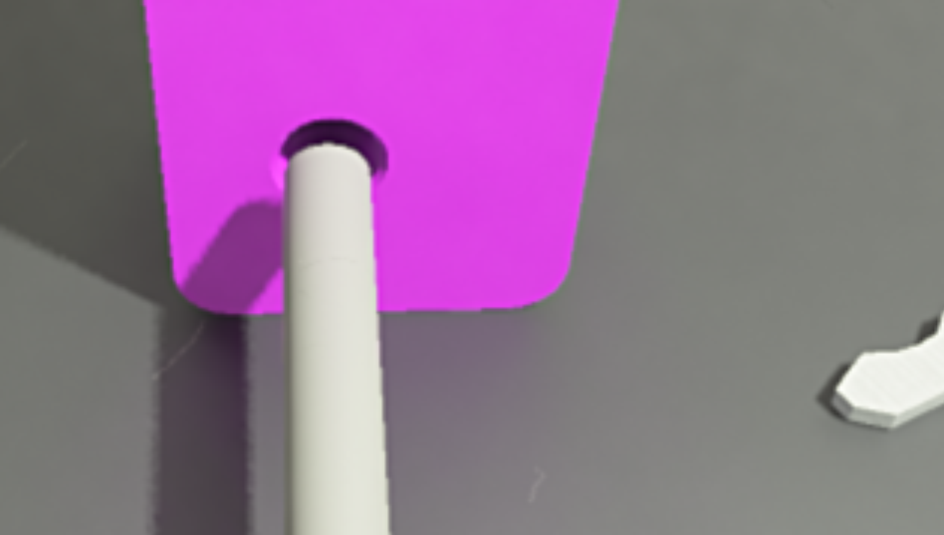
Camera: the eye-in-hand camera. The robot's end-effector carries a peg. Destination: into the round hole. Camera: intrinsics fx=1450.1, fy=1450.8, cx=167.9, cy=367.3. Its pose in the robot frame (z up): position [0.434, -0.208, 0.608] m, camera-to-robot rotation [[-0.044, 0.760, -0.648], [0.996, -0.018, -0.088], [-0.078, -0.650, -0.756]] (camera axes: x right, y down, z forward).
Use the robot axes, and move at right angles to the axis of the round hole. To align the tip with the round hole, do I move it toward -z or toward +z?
-z
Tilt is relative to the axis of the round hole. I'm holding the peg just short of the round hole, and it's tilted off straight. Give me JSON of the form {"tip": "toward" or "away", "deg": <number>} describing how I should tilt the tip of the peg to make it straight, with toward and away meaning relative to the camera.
{"tip": "away", "deg": 3}
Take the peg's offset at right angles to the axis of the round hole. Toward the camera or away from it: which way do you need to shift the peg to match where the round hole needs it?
Away
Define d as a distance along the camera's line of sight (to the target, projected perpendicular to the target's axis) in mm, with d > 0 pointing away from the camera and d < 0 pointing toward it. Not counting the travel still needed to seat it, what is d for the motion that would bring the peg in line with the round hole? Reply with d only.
2
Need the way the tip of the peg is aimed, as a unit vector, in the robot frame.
[-1.00, 0.01, 0.06]
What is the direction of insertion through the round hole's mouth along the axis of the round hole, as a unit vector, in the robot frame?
[-1.00, 0.00, 0.00]
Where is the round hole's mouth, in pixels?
[329, 163]
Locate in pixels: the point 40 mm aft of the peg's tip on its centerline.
[335, 499]
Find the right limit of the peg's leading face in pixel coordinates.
[369, 174]
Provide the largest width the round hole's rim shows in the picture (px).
104 px
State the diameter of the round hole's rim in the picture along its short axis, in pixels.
78 px
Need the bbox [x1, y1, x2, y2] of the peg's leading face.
[282, 145, 369, 206]
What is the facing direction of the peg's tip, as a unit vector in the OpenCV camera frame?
[0.04, -0.80, 0.60]
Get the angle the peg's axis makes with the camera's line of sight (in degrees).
45°
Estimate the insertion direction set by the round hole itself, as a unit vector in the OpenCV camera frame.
[0.04, -0.76, 0.65]
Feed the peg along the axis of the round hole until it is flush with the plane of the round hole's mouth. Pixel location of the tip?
[324, 149]
